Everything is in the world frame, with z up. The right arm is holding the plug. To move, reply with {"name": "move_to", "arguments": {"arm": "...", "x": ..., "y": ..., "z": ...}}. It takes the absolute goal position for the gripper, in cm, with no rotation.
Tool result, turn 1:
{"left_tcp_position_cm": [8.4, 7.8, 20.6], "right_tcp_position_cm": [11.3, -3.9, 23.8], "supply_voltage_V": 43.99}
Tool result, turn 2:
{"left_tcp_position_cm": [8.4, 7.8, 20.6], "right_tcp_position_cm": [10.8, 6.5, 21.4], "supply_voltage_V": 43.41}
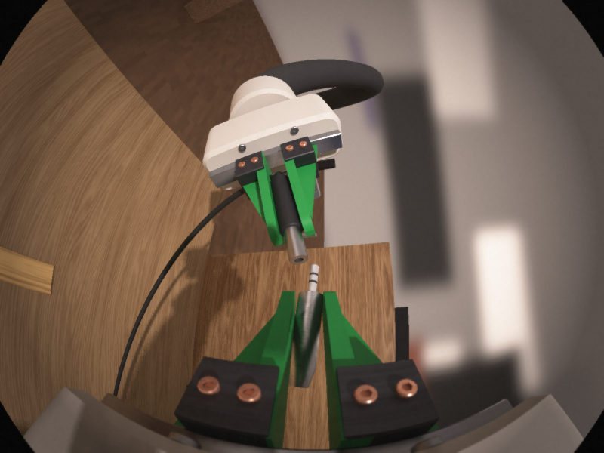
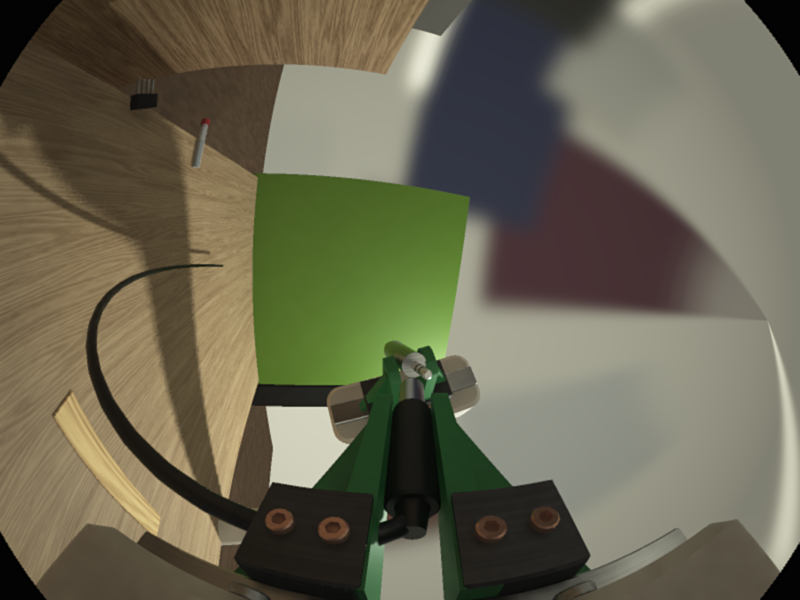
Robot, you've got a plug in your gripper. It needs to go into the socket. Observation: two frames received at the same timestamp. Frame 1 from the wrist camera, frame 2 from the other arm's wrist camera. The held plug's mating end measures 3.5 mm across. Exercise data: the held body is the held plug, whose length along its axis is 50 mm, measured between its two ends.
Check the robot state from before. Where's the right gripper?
[10.8, 6.5, 21.4]
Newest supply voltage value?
43.41 V
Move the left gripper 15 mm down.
{"name": "move_to", "arguments": {"arm": "left", "x": 8.4, "y": 7.8, "z": 19.1}}
